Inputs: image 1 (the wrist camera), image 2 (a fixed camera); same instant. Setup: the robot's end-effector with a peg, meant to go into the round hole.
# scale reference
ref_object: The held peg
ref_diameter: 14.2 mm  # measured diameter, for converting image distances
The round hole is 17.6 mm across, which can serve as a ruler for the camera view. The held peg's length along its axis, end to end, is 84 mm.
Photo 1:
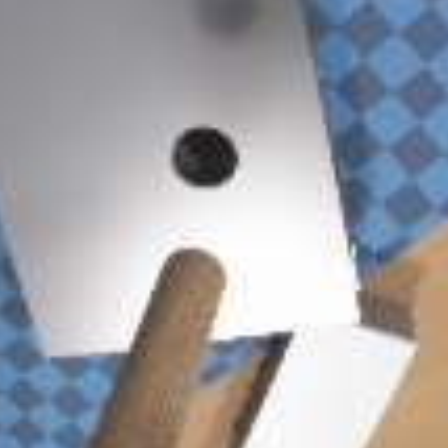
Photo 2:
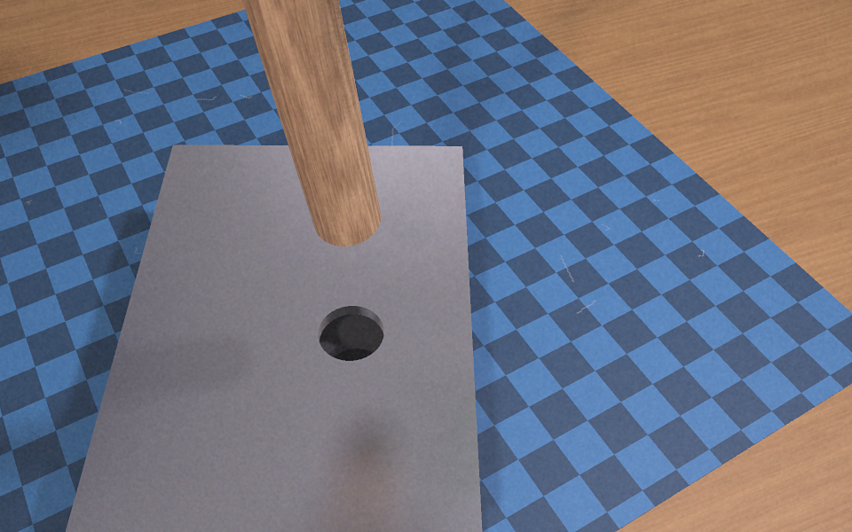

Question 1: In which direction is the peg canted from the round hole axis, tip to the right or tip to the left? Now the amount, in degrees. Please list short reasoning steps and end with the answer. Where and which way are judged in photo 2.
Tip at (348, 224)
50 mm back along its center line: (301, 38)
If it were straight, that would be at (330, 21)
The difference has a component of 30.2 px to the left
At about 6.22 px/mm, that's 30.2 / 6.22 = 4.9 mm
Its rear end leans asin(4.9 / 50) = 6° that way, so its tip points to the right
Answer: 6° right
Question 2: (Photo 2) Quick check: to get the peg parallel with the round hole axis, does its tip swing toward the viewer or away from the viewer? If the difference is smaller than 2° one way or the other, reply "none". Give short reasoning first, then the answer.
If it were straight, the peg would be seen about 42° from end-on
It's seen about 38° from end-on
Its rear end leans 42 - 38 = 4° toward the viewer, so its tip points away from the viewer
Answer: toward
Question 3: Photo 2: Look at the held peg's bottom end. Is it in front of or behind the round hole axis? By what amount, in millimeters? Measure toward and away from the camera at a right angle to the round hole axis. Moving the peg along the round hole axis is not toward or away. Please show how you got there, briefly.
Photo 2: tip at (348, 224), round hole at (351, 332)
Photo 1: tip at (196, 269), round hole at (204, 158)
Let g be the gap along the axis, d the offset away from photo 2's camera, and s the offset to the right in photo 2
s ≈ 2.0 mm
In photo 2 it looks 22.8 mm out along the axis: 0.56 g + 0.83 d - 0.01 s = 22.8
In photo 1 it looks 23.1 mm out along the axis: 0.39 g - 0.74 d - 0.55 s = 23.1
Solving: g = 50.1 mm, d = -6.3 mm
Answer: 6.3 mm in front
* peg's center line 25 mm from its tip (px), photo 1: (171, 341)
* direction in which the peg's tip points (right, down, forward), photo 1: [0.32, -0.52, 0.80]
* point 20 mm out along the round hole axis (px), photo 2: (346, 287)
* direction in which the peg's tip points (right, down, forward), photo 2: [0.08, 0.55, 0.83]
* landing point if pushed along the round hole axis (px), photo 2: (360, 352)
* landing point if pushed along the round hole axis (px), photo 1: (220, 178)
